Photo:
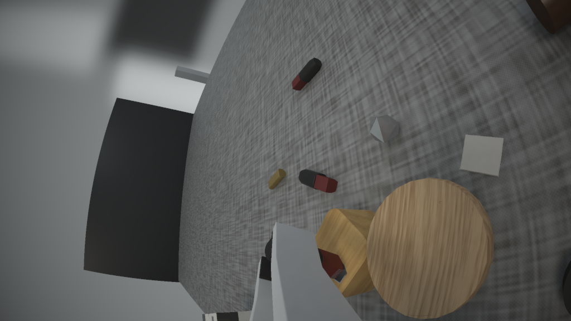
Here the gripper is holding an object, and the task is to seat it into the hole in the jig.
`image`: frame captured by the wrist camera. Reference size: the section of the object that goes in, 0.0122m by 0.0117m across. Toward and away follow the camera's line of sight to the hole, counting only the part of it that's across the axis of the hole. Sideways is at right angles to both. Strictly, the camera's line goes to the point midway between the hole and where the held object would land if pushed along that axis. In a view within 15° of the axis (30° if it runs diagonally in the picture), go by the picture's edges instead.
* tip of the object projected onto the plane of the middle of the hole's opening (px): x=340, y=267
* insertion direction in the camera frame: [0.86, 0.17, 0.47]
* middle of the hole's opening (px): x=338, y=271
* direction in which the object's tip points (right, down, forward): [0.81, 0.46, 0.36]
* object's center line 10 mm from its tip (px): x=323, y=264

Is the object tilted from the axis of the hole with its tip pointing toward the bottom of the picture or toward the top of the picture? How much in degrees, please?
18° down

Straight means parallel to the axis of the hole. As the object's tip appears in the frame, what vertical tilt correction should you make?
Tip tilted up
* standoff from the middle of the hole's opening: 0.004 m
